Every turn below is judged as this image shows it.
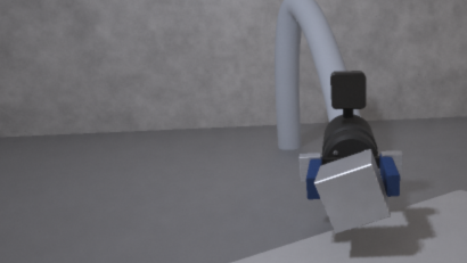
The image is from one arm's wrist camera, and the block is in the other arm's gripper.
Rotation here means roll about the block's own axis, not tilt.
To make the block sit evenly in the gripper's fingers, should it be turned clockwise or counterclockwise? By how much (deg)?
clockwise, 19°
